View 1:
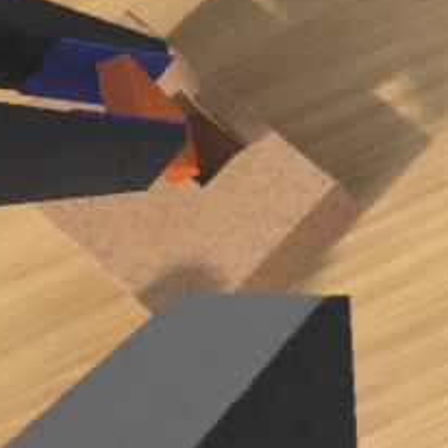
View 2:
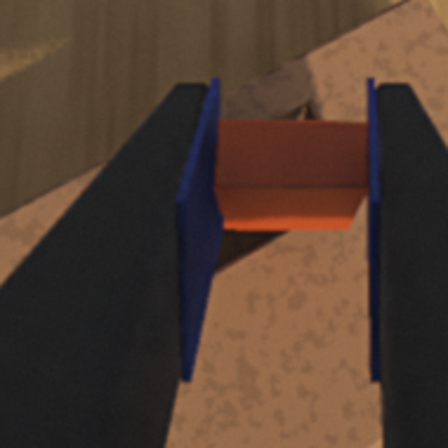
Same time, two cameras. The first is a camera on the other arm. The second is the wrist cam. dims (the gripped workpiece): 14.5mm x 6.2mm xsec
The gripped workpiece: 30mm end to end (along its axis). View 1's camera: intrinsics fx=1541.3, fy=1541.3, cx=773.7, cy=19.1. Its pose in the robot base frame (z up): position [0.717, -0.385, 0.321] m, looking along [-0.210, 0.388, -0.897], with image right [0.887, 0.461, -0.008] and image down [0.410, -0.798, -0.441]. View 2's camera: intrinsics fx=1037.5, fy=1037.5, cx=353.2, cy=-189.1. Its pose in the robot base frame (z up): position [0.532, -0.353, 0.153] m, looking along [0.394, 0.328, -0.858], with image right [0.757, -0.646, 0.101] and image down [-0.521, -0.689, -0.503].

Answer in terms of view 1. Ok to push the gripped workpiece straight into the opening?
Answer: No. Turn the gripped workpiece 30° counterclockwise, as seen from its back end. Move the gripped workpiece 4 mm up in the image. Then slide it straight in.
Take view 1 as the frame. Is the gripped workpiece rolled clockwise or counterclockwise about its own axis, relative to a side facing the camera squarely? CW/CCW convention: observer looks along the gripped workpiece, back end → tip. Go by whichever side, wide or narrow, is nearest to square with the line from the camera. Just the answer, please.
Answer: clockwise
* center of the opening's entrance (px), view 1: (191, 135)
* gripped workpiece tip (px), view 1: (178, 149)
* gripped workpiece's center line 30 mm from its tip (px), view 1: (118, 89)
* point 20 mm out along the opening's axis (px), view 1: (156, 98)
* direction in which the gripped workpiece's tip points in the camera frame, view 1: [0.04, 0.45, 0.89]
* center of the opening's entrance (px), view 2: (258, 184)
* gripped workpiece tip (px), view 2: (287, 202)
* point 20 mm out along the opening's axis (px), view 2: (263, 147)
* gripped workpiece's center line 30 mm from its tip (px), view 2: (292, 153)
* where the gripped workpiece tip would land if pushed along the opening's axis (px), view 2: (286, 206)
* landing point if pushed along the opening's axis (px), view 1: (183, 154)
